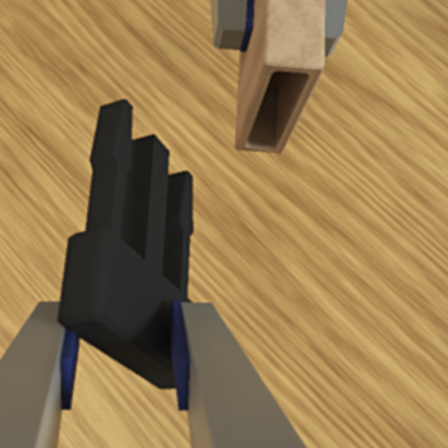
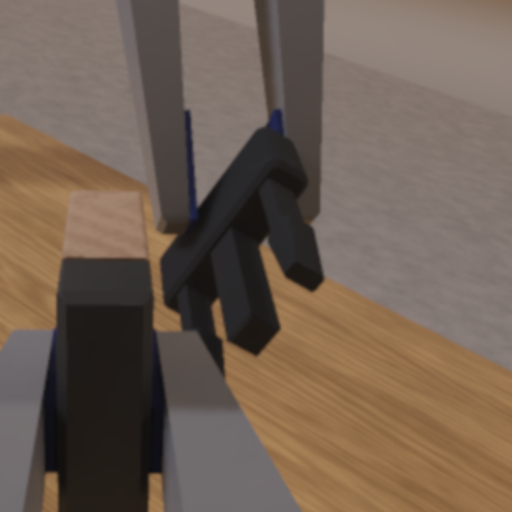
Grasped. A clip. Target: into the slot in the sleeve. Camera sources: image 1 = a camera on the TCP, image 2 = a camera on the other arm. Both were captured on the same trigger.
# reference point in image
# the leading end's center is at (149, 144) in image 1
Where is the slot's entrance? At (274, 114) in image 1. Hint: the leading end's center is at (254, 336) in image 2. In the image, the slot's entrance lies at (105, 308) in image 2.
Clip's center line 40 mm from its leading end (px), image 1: (134, 327)
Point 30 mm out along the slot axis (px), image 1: (269, 261)
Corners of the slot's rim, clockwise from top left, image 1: (272, 70), (311, 73), (275, 150), (244, 147)
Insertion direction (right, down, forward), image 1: [0.09, -0.95, 0.29]
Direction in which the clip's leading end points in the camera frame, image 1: [0.08, -0.88, 0.47]
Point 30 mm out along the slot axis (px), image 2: (105, 246)
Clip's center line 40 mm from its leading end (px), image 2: (227, 218)
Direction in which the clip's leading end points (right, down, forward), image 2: [0.00, 0.50, -0.87]
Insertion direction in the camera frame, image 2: [-0.01, 0.32, -0.95]
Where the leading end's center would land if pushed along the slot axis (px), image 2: (259, 350)
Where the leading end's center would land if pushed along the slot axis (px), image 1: (151, 119)
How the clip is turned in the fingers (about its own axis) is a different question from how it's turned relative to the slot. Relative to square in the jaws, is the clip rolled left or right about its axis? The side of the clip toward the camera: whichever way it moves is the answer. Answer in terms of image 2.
Right
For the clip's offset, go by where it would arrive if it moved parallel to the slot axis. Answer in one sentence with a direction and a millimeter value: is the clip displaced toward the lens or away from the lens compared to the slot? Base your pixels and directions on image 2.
It is displaced 11.2 mm away from the lens.
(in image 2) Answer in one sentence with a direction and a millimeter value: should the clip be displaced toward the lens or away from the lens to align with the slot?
It should be displaced 11.2 mm toward the lens.
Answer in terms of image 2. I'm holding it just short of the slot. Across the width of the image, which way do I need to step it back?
To the left.
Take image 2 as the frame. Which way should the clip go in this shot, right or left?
It should go left.
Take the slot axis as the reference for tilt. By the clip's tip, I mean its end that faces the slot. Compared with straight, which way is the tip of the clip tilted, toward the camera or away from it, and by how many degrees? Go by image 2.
Away from the camera, 11°
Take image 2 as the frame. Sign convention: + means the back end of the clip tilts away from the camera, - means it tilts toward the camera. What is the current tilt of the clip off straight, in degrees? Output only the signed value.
-11
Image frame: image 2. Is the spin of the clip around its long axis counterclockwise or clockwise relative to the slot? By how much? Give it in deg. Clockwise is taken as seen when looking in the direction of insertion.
Counterclockwise, 31°
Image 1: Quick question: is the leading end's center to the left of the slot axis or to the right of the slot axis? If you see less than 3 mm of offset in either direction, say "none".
Left
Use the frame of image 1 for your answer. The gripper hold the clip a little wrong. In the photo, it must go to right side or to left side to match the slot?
Right side
